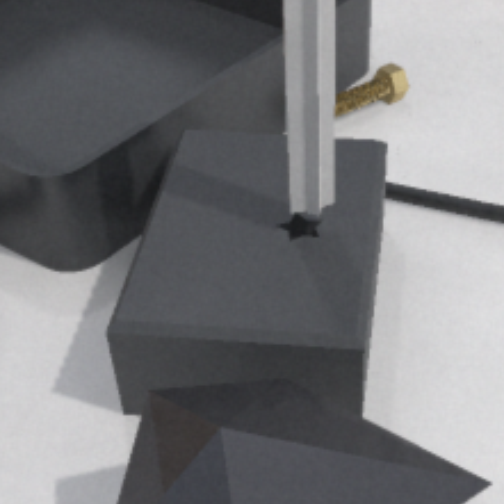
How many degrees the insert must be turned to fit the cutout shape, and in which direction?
25° counterclockwise

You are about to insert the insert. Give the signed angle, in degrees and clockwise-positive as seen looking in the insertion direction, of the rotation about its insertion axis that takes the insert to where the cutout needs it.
-25°

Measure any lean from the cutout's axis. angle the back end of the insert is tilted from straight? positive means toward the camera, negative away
-2°

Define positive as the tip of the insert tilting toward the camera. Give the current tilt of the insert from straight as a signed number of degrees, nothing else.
2

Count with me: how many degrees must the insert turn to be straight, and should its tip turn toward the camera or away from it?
2 degrees, away from the camera.

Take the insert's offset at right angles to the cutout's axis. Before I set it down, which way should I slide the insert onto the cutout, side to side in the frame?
Left
